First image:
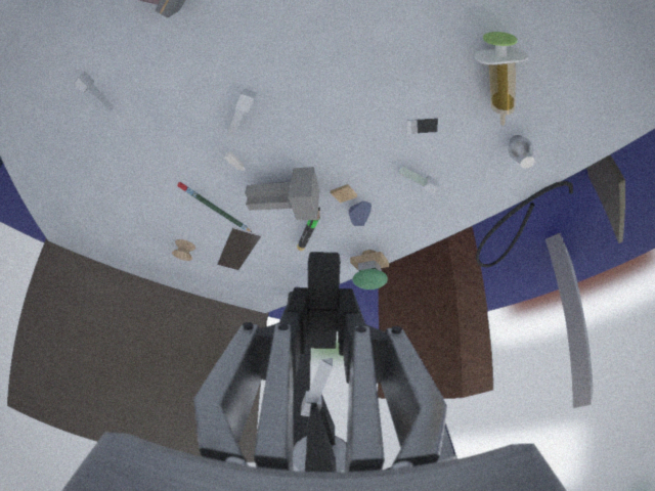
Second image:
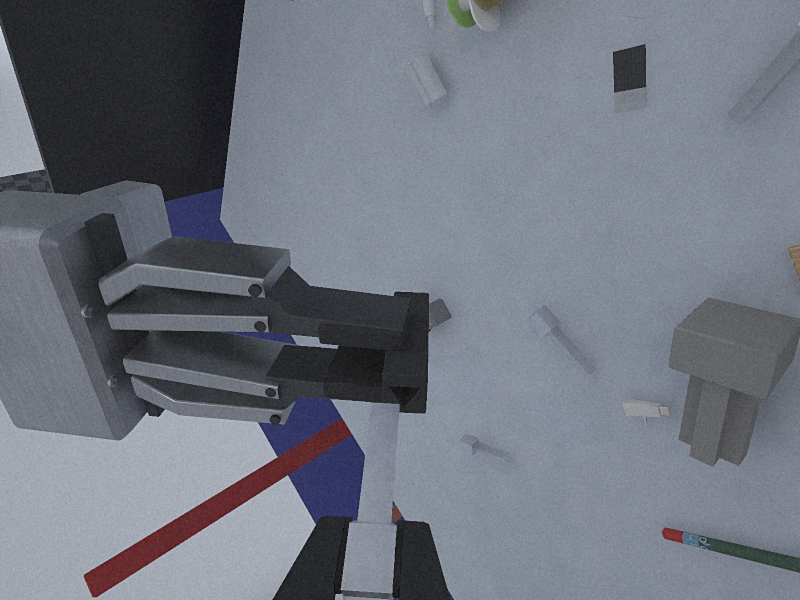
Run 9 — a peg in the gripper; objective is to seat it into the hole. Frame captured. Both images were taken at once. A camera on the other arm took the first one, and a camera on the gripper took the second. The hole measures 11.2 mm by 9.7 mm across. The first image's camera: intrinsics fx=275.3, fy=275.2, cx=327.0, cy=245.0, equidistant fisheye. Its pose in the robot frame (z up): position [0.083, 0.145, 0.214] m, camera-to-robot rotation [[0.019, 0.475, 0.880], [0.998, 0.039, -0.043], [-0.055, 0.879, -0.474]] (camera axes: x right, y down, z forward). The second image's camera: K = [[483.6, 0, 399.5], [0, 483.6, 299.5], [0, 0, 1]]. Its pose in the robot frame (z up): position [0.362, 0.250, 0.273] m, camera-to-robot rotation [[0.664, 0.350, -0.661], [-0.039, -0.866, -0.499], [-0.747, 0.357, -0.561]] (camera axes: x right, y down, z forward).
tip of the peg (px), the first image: [328, 360]
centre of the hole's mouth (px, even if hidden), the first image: [322, 341]
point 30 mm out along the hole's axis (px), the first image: [321, 374]
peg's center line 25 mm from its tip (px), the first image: [319, 385]
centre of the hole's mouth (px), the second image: [404, 394]
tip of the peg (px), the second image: [385, 406]
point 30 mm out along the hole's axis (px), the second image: [399, 462]
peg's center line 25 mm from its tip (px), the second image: [378, 480]
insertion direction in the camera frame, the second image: [0.06, -0.50, 0.86]
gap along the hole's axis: 11.7 mm
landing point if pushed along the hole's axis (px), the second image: [388, 383]
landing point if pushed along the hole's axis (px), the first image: [329, 347]
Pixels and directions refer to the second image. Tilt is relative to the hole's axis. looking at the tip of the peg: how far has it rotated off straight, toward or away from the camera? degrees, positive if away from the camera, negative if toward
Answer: -14.0°
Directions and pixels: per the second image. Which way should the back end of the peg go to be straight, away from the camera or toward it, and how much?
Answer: Toward the camera, 14.0 degrees.
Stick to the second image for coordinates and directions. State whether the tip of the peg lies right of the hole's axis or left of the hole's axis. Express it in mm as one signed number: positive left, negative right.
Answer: +5.9
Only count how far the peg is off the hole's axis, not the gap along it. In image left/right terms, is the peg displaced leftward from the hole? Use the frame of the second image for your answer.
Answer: Yes
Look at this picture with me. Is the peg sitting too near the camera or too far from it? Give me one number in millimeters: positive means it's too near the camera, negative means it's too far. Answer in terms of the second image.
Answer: +4.5 mm
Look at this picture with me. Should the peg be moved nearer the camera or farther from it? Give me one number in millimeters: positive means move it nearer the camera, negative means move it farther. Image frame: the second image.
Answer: -4.5 mm
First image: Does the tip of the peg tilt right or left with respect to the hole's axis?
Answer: right
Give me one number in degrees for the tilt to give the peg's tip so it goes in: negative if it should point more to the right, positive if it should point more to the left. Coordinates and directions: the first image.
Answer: +14.1°
